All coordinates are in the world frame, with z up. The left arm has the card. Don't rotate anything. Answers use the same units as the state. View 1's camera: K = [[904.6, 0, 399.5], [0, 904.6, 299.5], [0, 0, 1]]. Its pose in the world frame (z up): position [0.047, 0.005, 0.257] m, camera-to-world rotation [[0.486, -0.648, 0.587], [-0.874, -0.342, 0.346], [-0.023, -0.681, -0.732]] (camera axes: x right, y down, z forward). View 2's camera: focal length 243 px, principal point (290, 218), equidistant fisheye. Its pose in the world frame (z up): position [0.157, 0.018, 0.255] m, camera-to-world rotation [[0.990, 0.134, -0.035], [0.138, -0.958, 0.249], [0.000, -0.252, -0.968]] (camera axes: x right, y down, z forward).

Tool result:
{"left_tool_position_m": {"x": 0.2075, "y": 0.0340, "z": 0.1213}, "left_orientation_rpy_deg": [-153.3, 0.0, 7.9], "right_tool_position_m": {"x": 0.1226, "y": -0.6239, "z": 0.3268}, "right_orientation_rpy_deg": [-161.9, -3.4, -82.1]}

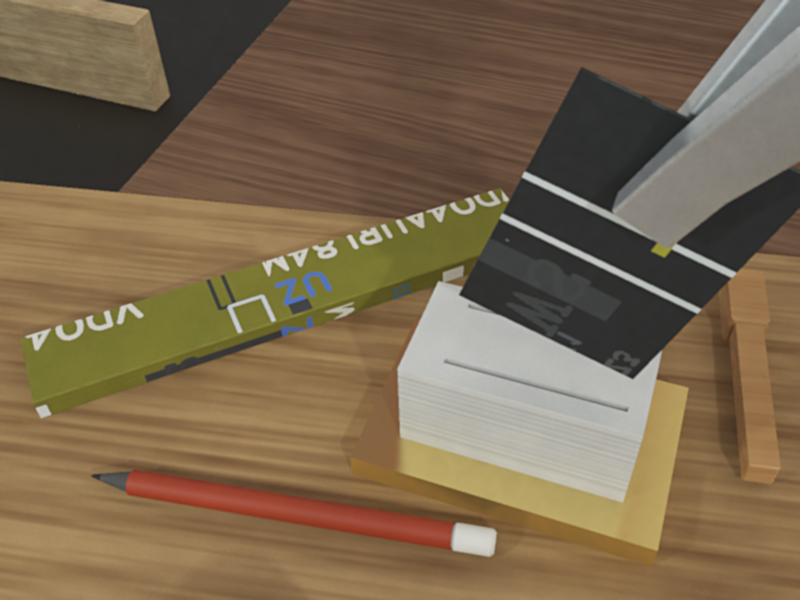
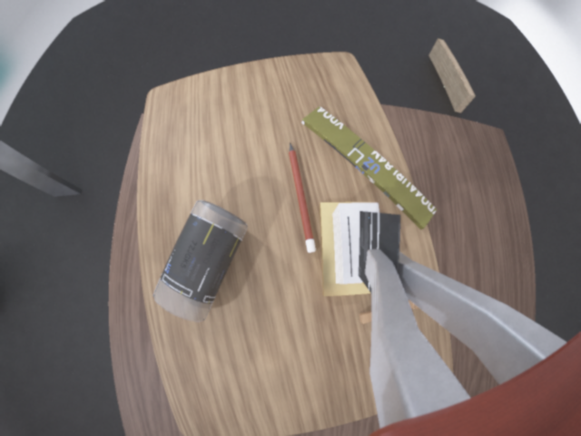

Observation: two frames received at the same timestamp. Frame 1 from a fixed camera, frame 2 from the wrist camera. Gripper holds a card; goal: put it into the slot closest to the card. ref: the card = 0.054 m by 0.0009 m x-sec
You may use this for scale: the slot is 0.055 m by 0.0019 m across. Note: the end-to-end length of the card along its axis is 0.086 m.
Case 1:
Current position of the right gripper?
{"x": 0.1226, "y": -0.6239, "z": 0.3268}
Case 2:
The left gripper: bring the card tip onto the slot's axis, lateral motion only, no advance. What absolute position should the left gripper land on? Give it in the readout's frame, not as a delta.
{"x": 0.2040, "y": 0.0344, "z": 0.1213}
